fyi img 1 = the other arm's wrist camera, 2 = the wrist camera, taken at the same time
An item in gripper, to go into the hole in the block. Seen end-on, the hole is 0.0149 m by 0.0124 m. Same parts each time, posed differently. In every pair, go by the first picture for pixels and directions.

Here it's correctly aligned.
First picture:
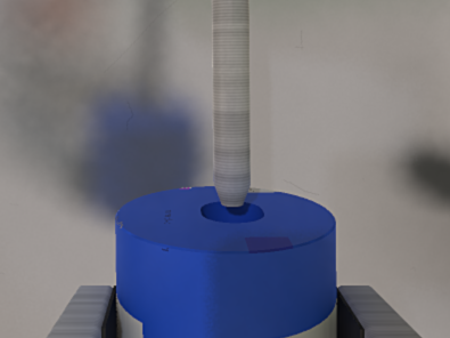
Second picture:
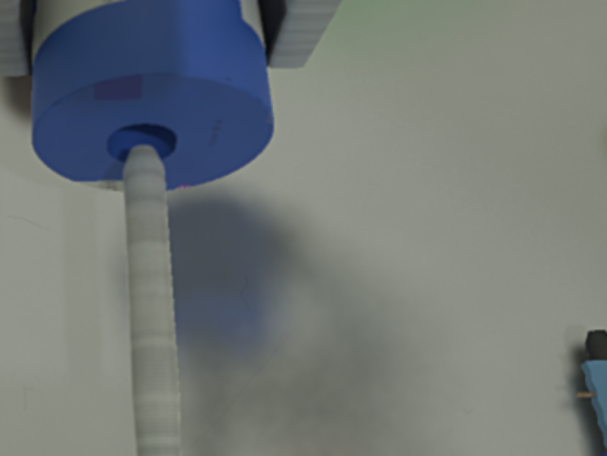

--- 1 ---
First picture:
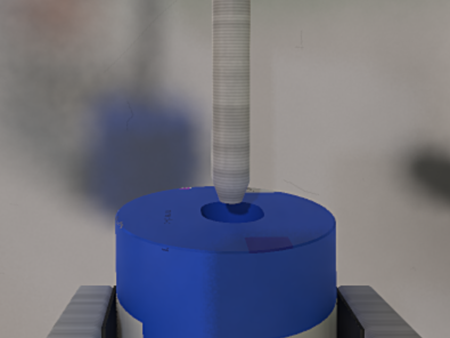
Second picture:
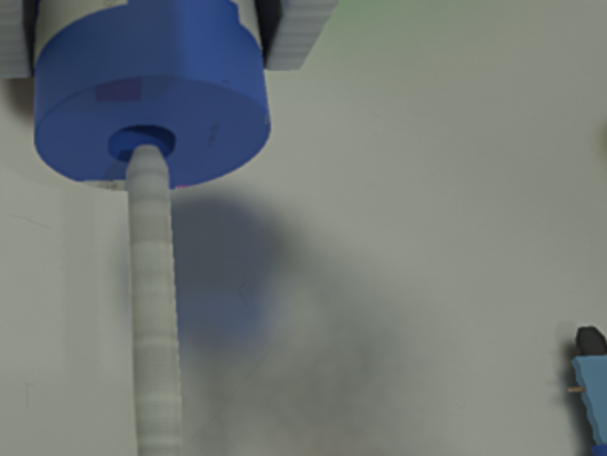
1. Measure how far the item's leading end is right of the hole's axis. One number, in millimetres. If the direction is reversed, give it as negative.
-0.3

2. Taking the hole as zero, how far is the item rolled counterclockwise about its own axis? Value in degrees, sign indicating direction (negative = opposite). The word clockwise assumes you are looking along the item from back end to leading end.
0
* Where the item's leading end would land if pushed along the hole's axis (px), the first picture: [230, 215]
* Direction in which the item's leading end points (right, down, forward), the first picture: [0.00, 1.00, 0.03]

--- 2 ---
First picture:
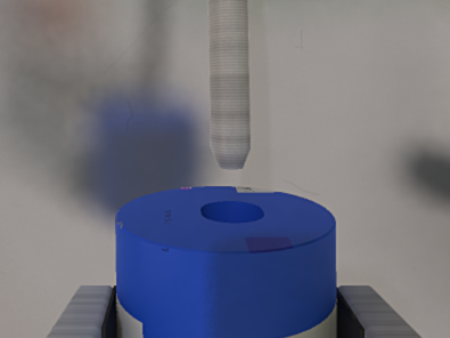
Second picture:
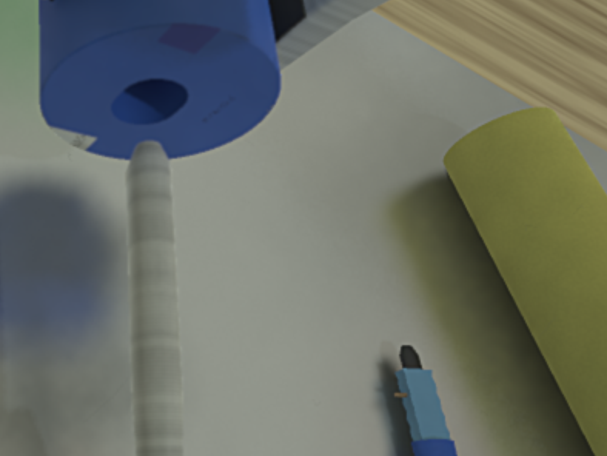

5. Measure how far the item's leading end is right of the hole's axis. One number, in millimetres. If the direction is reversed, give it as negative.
-0.1

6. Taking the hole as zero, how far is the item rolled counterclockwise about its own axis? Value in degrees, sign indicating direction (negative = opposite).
17
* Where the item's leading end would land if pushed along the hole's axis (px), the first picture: [231, 208]
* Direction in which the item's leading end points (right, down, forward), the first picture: [0.01, 1.00, -0.04]

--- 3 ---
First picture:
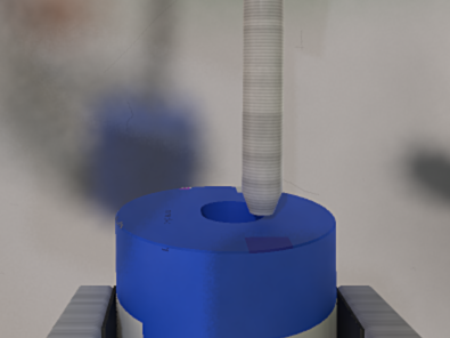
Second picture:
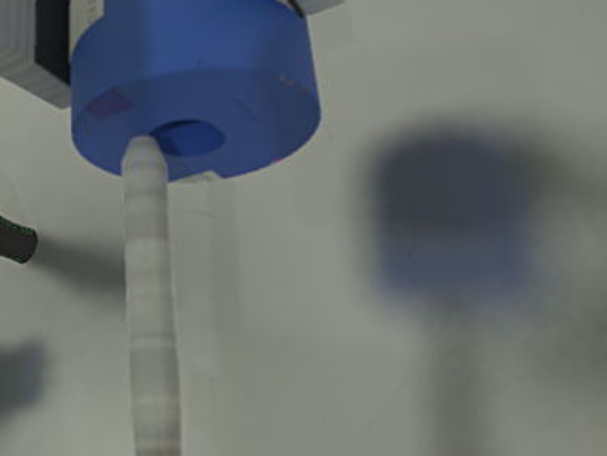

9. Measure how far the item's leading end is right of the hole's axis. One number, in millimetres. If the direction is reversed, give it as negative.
5.8

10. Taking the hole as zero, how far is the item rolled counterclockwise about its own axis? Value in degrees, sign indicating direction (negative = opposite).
-18
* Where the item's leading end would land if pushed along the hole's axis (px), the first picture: [262, 221]
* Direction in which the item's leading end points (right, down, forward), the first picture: [-0.01, 1.00, 0.00]
